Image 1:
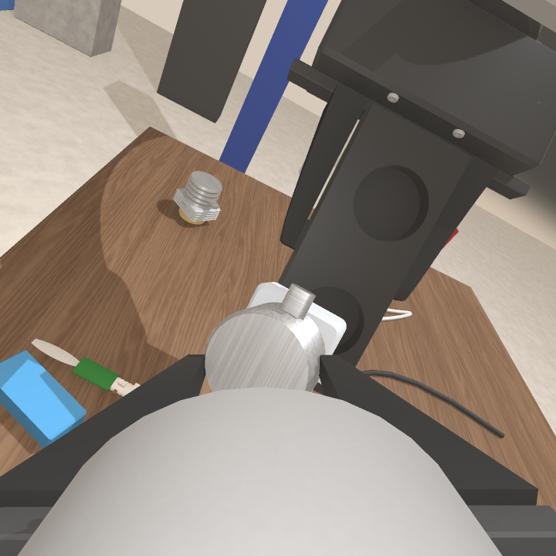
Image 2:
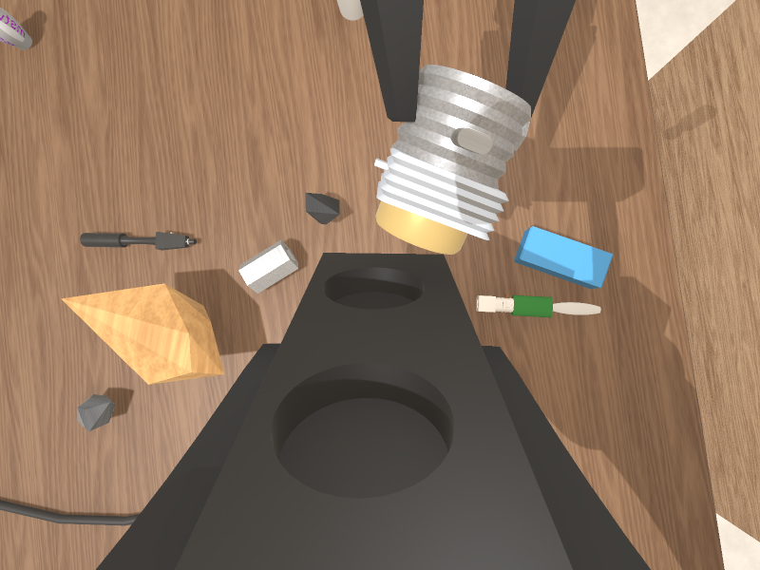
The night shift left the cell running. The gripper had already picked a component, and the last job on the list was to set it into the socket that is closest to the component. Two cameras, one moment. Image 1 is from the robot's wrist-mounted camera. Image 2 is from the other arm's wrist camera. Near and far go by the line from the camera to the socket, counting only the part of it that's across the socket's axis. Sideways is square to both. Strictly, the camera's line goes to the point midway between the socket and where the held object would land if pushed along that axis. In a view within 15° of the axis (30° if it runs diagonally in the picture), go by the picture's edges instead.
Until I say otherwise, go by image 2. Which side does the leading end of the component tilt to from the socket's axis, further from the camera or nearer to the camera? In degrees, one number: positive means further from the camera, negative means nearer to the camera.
-2

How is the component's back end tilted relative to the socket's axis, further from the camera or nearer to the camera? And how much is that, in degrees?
Further, 2°

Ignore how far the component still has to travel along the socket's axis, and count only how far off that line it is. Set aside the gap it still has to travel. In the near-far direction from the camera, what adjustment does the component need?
Move it nearer the camera.

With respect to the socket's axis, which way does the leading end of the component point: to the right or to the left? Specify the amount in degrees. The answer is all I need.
Left, 19°

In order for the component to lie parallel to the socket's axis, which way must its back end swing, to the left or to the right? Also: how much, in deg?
Left, 19°
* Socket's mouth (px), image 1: x=328, y=322
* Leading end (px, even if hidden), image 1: x=291, y=340
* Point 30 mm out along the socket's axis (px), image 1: x=341, y=343
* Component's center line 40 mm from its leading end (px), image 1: x=262, y=362
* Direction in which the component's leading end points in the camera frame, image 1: [0.30, -0.02, 0.95]
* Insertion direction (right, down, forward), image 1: [-0.01, -0.15, 0.99]
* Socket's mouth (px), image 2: x=374, y=285
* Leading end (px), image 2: x=416, y=235
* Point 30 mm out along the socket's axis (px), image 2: x=374, y=194
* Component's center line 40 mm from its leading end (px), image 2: x=466, y=115
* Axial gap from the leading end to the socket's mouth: 0.0142 m
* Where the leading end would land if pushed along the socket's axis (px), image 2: x=415, y=273
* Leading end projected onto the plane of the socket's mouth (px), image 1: x=289, y=330
